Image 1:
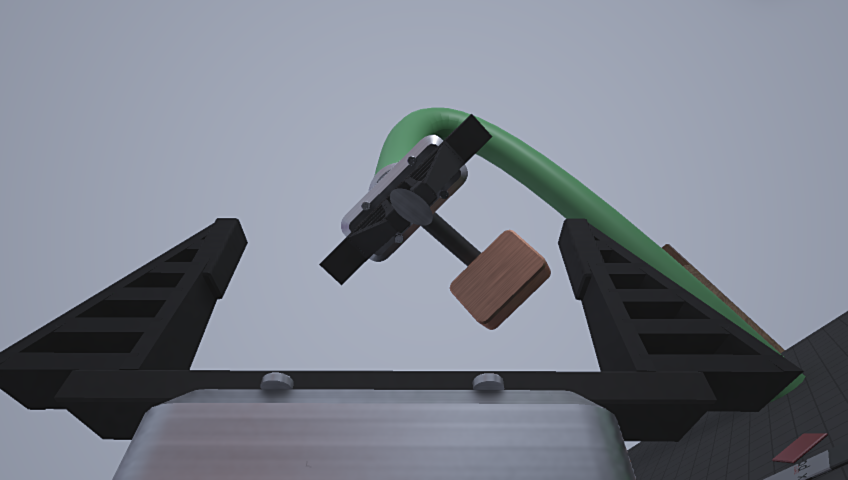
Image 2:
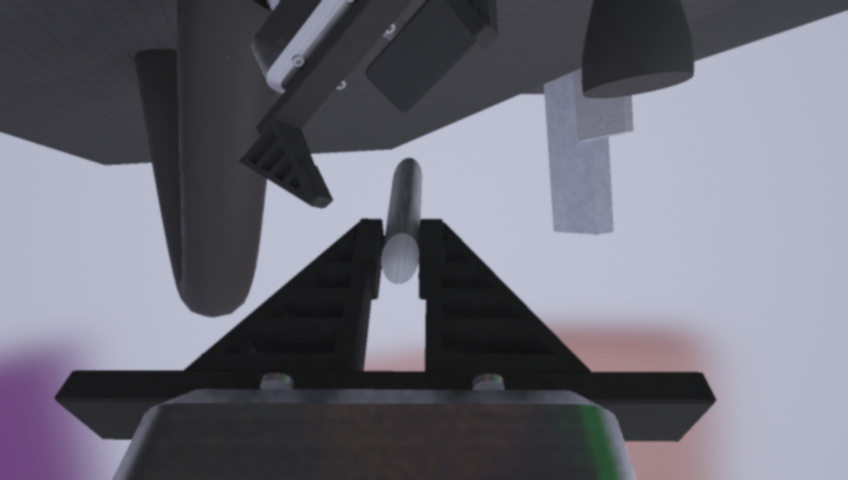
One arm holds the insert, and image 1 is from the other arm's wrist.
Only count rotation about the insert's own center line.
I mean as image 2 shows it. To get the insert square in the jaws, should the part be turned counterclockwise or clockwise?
Counterclockwise
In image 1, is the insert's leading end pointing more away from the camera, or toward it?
Toward
